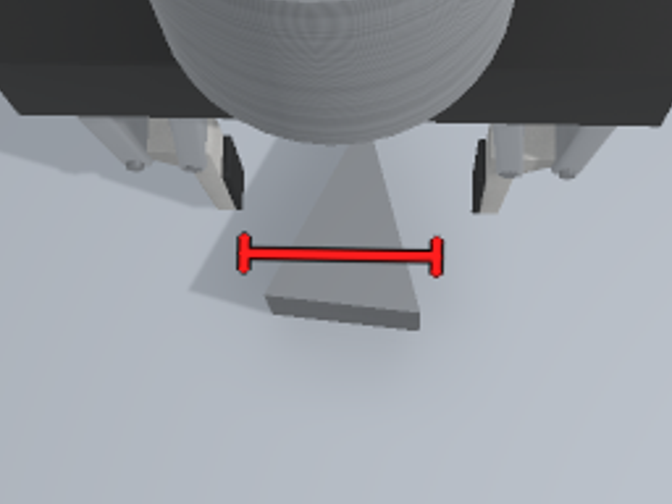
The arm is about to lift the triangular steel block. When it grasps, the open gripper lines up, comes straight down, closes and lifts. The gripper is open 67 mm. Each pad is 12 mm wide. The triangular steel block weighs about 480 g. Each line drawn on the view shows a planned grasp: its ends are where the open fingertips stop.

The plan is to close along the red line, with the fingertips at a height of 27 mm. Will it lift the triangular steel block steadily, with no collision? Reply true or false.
true
